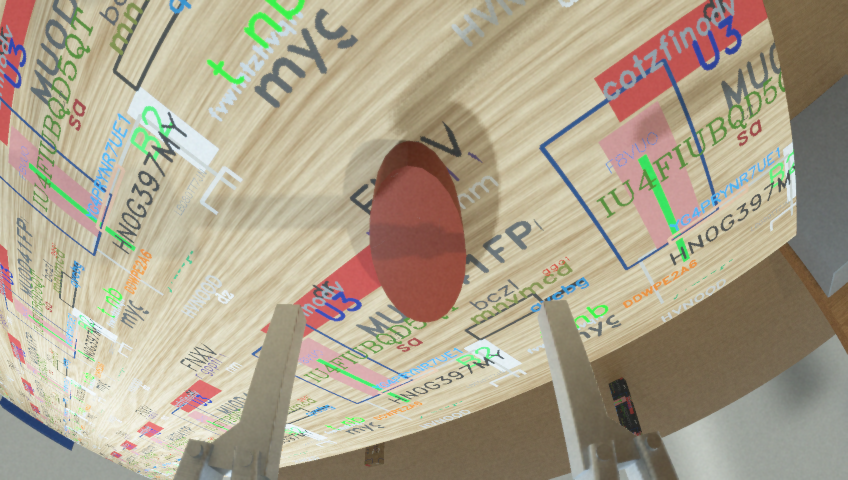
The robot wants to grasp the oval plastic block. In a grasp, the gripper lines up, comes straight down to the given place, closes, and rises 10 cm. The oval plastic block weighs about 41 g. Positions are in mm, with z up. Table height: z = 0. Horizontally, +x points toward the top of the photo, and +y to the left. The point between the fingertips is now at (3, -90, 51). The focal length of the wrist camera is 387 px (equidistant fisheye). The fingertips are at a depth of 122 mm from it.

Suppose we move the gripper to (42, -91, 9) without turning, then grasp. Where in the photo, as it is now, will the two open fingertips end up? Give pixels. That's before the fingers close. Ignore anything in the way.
(309, 144) and (532, 141)

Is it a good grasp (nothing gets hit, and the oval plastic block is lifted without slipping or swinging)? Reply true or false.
false

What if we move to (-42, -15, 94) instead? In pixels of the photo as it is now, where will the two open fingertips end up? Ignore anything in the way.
(153, 445) and (325, 474)
